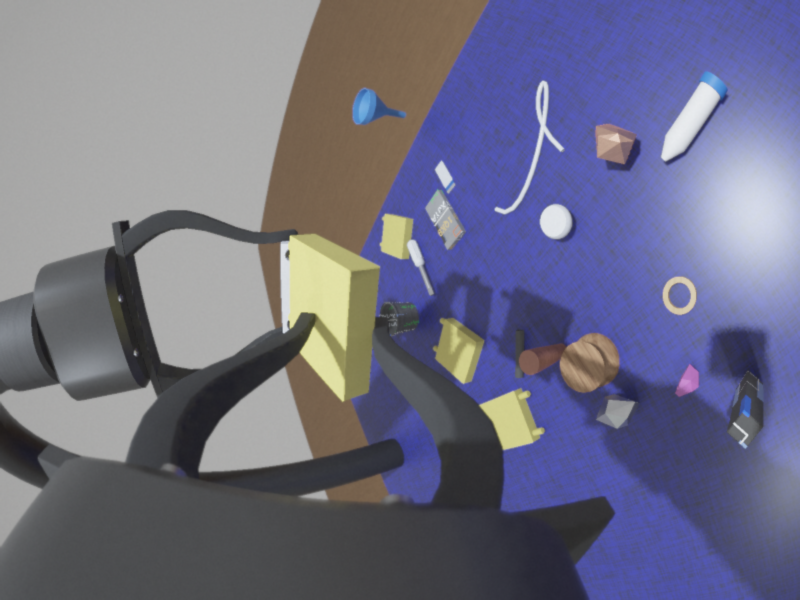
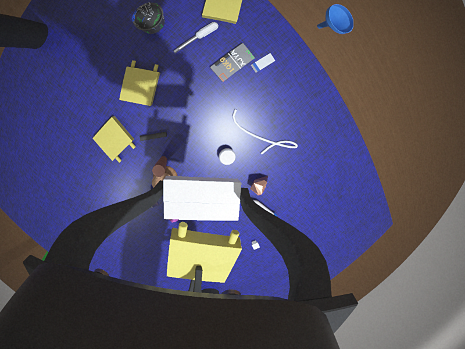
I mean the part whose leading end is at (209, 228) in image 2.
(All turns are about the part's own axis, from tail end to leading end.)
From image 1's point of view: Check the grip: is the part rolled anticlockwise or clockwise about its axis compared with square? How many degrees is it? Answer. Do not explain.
clockwise, 2 deg
